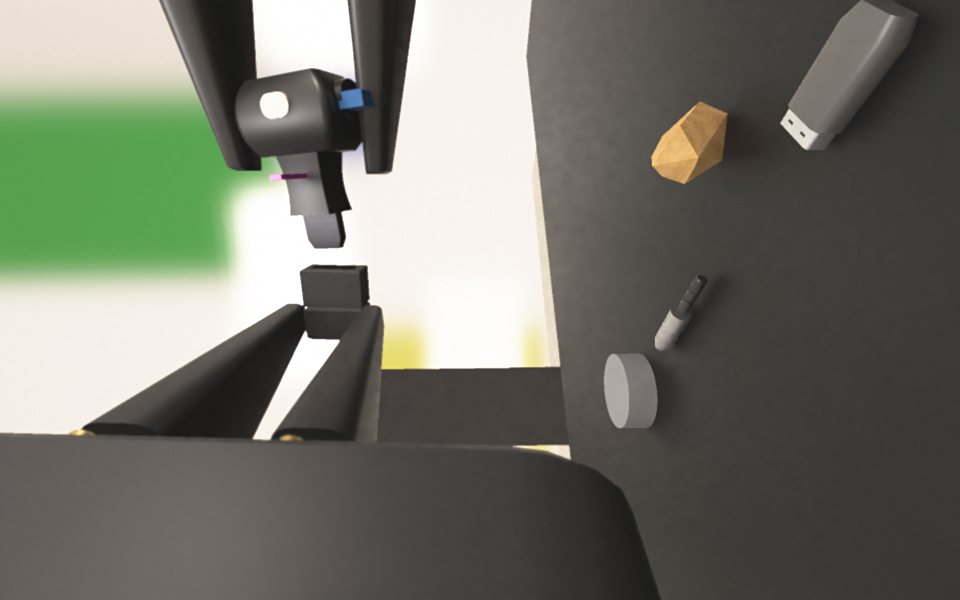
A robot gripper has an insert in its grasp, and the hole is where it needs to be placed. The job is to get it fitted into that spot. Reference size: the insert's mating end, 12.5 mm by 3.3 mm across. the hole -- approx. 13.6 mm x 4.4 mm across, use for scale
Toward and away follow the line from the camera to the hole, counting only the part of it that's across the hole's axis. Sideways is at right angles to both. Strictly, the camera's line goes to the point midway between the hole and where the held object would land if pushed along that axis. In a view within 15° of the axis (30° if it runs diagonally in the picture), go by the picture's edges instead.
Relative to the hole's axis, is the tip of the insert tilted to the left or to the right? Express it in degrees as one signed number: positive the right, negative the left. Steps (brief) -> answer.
Tip at (329, 248)
30 mm back along its center line: (308, 148)
If it were straight, that would be at (319, 147)
The difference has a component of 10.9 px to the left
At about 3.67 px/mm, that's 10.9 / 3.67 = 3.0 mm
Its rear end leans asin(3.0 / 30) = 6° that way, so its tip points to the right
Final answer: 6

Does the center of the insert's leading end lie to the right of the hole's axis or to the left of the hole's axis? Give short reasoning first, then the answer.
Tip at (329, 248), hole at (334, 267)
Gap along the axis ≈ 5.9 mm
Pushed straight in, it lands at (330, 266)
Its miss has a component of 3.6 px to the left
Scale that way ≈ 3.31 px/mm
Offset = 3.6 / 3.31 = 1.1 mm
Final answer: left

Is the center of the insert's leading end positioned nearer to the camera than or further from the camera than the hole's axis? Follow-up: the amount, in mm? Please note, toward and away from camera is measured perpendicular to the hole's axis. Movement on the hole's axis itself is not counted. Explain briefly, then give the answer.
Tip at (329, 248), hole at (334, 267)
Gap along the axis ≈ 5.9 mm
Pushed straight in, it lands at (330, 266)
Its miss has a component of 1.1 px further from the camera
Scale that way ≈ 0.7 px/mm
Offset = 1.1 / 0.7 = 1.6 mm
Final answer: further, 1.6 mm

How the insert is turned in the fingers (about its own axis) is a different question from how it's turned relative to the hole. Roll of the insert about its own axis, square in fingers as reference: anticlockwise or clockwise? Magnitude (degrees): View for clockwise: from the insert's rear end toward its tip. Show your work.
Across its tip, its midline runs from (317, 248) to (341, 248)
Square in the fingers, that would run from (314, 249) to (343, 247)
So it's rolled about 16° clockwise
Final answer: clockwise, 16°

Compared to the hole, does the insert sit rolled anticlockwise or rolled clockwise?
clockwise
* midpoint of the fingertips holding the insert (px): (312, 172)
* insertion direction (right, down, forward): [-0.03, 0.95, 0.31]
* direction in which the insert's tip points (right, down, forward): [0.08, 0.95, 0.31]
